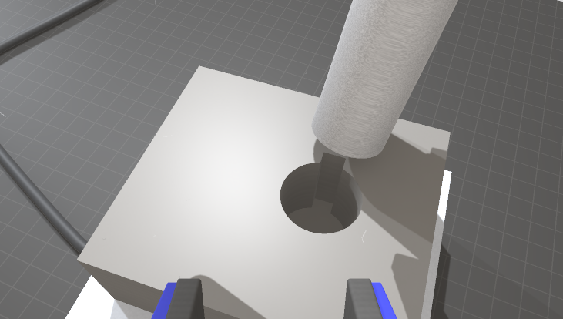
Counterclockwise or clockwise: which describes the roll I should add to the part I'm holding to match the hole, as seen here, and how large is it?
Clockwise, 5°.

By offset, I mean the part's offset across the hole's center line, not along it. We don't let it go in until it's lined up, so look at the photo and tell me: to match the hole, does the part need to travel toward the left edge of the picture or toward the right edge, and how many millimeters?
Toward the left edge, 4 mm

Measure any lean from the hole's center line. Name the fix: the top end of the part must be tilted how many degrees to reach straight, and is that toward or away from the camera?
16 degrees toward the camera

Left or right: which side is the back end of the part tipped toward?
Right

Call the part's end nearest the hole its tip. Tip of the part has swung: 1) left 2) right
1

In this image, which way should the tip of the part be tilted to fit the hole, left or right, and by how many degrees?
Right, 7 degrees

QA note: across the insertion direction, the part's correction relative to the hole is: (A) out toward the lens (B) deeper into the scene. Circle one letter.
A
